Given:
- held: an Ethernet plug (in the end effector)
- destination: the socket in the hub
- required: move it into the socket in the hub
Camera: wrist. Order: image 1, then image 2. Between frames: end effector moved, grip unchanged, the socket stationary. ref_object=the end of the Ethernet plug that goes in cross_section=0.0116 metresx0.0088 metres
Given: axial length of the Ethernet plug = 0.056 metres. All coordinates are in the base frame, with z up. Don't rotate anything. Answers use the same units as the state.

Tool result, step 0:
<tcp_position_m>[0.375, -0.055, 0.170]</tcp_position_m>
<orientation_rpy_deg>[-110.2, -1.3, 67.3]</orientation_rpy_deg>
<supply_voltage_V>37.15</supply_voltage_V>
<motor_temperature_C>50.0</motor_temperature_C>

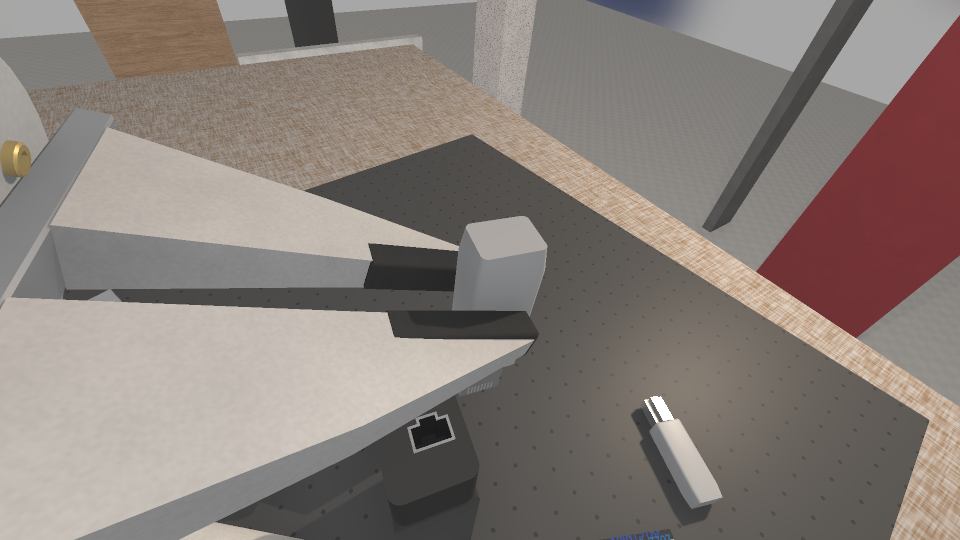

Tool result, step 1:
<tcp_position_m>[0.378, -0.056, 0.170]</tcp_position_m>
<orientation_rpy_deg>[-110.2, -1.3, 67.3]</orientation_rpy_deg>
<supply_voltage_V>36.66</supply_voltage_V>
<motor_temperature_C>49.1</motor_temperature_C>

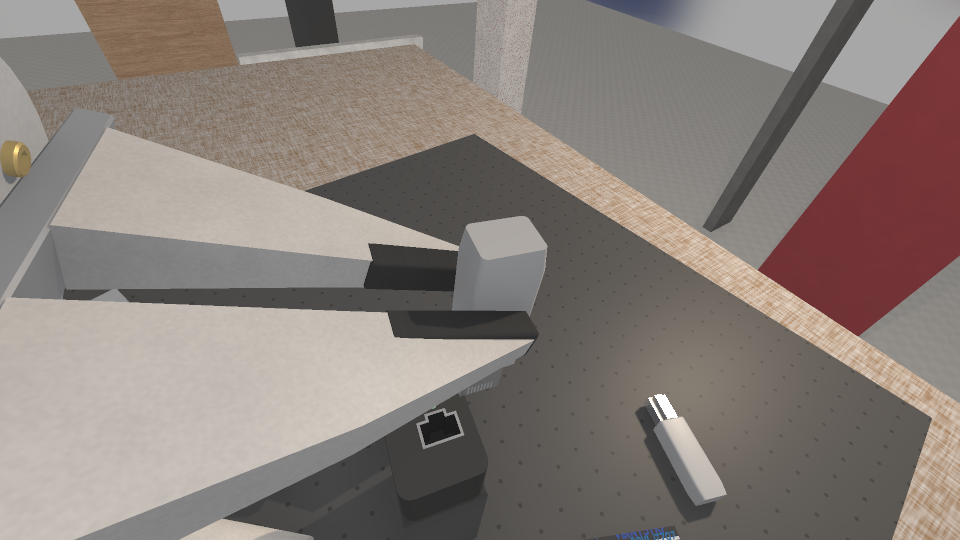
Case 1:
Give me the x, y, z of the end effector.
[0.378, -0.056, 0.170]

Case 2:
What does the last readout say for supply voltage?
36.66 V

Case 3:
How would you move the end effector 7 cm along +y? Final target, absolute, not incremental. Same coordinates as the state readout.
[0.378, 0.014, 0.170]

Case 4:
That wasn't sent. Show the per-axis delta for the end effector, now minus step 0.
[0.003, -0.001, 0.000]
